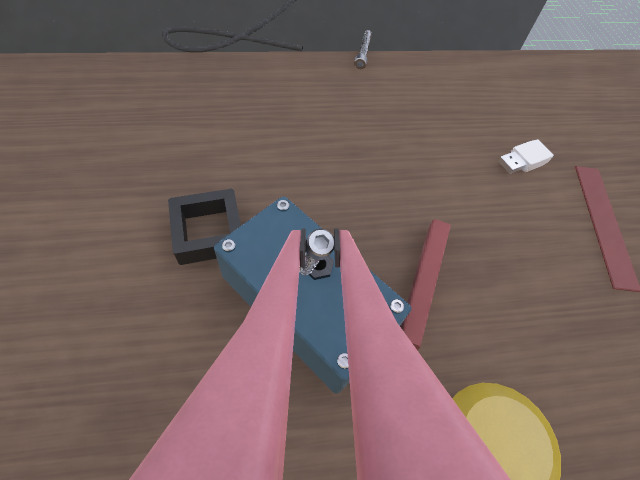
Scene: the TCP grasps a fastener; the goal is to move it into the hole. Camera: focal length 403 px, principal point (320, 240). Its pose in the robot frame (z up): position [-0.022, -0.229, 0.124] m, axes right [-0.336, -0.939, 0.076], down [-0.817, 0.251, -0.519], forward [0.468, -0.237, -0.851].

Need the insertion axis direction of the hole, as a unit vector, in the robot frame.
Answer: [0.00, 0.00, -1.00]

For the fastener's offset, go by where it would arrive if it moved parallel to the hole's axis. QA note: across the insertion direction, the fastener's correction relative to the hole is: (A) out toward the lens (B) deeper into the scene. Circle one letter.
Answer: B

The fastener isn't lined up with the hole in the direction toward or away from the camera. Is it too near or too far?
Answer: Too near

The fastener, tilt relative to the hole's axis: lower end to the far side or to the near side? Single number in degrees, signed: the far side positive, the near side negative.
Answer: +14

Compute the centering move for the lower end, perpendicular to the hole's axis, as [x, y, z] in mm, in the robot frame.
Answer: [4.6, -8.3, 0.0]

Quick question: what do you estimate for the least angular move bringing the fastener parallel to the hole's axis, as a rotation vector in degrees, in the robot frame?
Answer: [0, 16, 0]

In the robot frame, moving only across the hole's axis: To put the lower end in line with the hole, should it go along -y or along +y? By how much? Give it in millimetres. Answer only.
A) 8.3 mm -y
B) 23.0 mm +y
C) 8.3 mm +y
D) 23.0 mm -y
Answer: A

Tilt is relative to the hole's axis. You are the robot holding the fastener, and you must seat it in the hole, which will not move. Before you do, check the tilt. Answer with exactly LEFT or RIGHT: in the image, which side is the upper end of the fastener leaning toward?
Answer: RIGHT

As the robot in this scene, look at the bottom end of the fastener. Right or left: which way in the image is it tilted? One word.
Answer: left

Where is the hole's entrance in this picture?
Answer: (318, 263)

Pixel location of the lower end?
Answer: (305, 268)

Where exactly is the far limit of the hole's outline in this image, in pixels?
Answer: (319, 256)

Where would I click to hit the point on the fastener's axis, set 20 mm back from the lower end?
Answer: (312, 256)

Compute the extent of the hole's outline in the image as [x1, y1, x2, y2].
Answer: [311, 256, 326, 270]

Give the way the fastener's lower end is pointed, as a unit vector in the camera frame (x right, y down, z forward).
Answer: [-0.17, 0.28, 0.95]

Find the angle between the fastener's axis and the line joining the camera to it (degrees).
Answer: 14

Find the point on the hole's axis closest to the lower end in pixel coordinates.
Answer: (320, 254)

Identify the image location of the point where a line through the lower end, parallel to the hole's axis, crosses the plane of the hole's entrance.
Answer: (304, 277)
